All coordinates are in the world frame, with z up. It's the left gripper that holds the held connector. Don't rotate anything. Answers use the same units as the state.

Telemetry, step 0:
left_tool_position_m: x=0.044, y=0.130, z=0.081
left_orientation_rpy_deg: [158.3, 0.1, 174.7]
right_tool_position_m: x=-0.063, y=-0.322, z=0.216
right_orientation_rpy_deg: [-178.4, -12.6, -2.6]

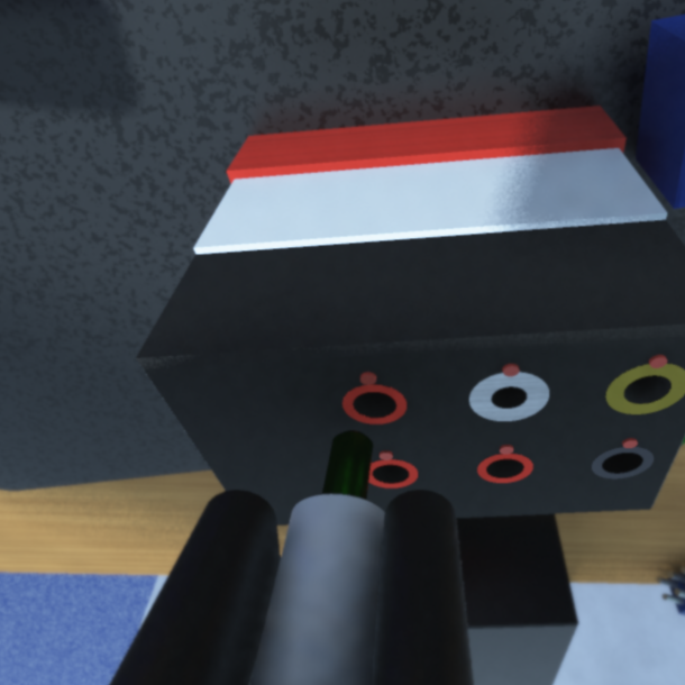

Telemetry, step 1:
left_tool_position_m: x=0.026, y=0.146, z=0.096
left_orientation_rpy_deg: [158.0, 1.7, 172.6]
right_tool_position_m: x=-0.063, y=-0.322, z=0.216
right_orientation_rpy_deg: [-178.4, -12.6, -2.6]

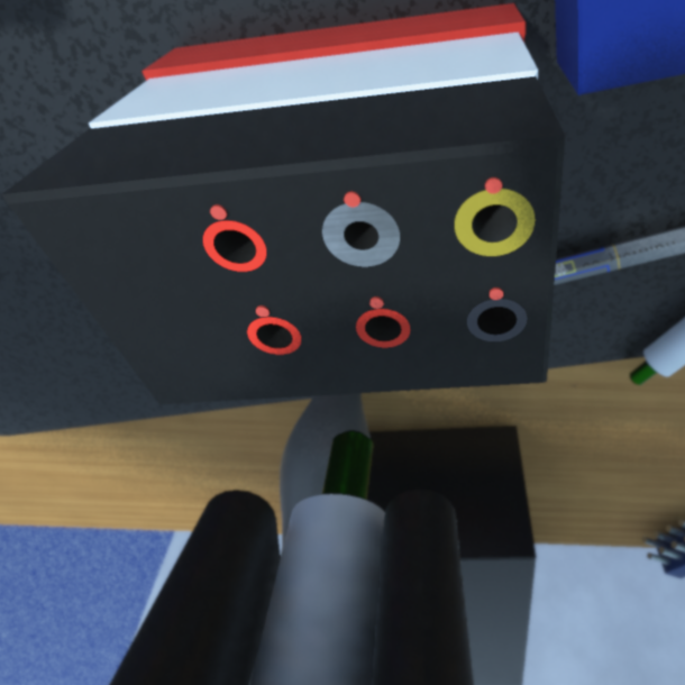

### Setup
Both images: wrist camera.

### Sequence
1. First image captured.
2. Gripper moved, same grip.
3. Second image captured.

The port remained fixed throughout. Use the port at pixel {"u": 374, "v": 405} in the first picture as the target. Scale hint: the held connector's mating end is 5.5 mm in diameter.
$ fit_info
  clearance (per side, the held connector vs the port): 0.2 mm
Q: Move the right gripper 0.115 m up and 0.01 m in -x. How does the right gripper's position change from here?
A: x=-0.010, y=0.000, z=0.115
